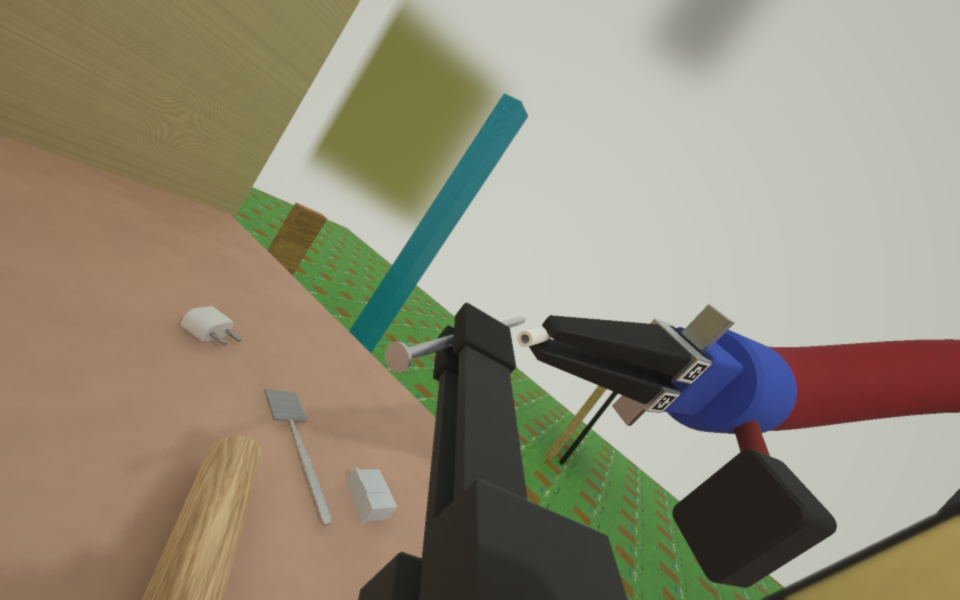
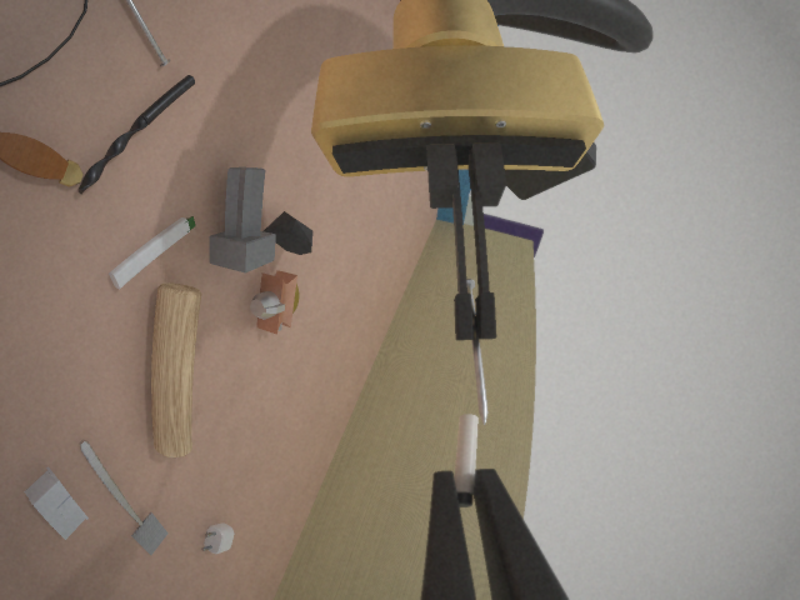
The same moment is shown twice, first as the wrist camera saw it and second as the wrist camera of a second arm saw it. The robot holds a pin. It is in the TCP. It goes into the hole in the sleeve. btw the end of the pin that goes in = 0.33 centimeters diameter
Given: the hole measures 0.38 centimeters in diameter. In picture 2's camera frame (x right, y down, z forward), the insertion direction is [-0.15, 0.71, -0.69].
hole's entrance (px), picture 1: x=524, y=339
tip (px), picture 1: x=525, y=318
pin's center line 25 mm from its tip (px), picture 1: x=497, y=327
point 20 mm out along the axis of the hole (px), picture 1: x=506, y=343
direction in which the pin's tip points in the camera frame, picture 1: [0.50, -0.07, 0.87]
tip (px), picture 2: x=484, y=424
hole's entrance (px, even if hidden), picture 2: x=468, y=418
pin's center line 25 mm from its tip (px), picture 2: x=478, y=368
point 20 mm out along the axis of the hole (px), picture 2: x=471, y=371
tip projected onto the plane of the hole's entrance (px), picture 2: x=484, y=425
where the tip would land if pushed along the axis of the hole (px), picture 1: x=525, y=318

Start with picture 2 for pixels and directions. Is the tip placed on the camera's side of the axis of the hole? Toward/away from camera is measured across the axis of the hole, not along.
no

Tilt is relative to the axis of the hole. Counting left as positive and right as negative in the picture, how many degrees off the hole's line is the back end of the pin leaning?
6.5°

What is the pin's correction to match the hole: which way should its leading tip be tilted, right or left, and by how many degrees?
Left, 6.5 degrees

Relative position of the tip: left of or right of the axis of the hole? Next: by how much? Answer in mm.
6 mm right

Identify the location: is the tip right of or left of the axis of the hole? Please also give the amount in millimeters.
6 mm right
